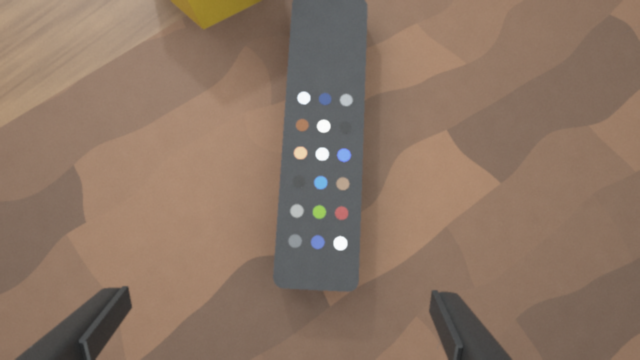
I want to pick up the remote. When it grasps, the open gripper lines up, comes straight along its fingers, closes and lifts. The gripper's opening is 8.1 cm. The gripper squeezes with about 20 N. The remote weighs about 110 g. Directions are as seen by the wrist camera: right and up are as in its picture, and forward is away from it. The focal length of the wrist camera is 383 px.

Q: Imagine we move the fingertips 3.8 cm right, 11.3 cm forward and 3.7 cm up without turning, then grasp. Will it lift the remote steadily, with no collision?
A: No
